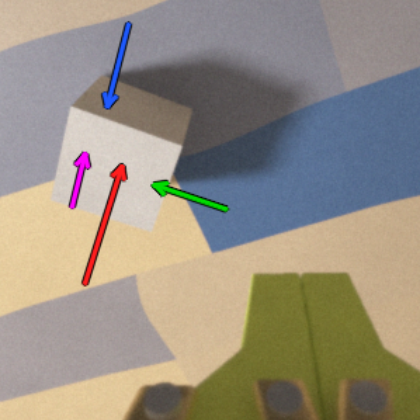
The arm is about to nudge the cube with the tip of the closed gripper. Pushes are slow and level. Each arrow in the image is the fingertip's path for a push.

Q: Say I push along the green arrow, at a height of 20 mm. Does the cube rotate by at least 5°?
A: Yes
